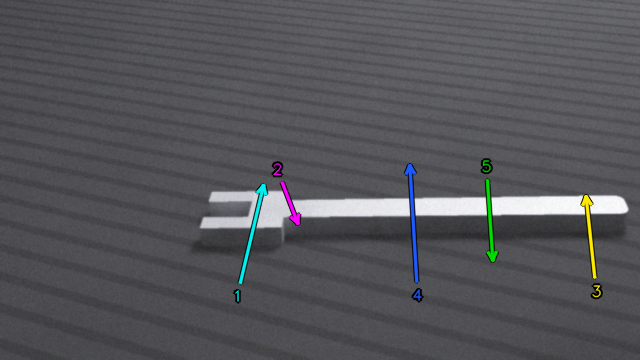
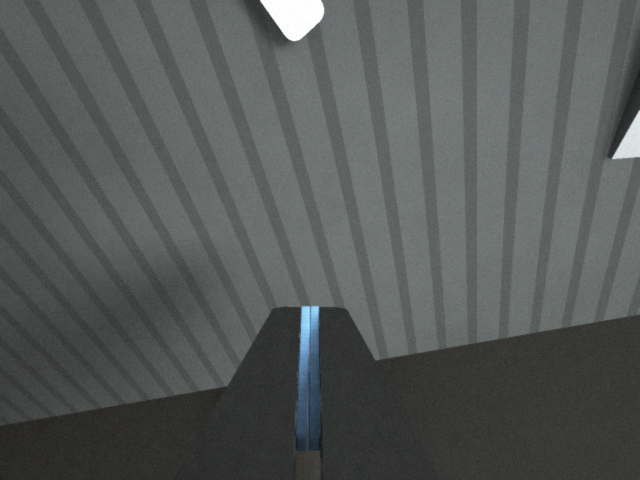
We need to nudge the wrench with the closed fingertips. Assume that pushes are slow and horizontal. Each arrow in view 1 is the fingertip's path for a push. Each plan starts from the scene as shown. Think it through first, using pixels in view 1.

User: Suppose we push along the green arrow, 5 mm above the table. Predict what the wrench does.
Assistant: Center of mass: [393, 216]
Path: [487, 180] to [492, 260]
Looking along the push, its line passes 45 mm left of the center of mass.
Pushing on the left turns it clockwise.
Answer: It slides, and turns clockwise by about 30° (seen from above).

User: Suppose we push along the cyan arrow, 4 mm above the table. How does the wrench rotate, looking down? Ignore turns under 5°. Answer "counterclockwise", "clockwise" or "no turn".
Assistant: Center of mass: [393, 216]
Path: [240, 282] to [263, 185]
Looking along the push, its line passes 66 mm left of the center of mass.
Pushing on the left turns it clockwise.
Answer: clockwise
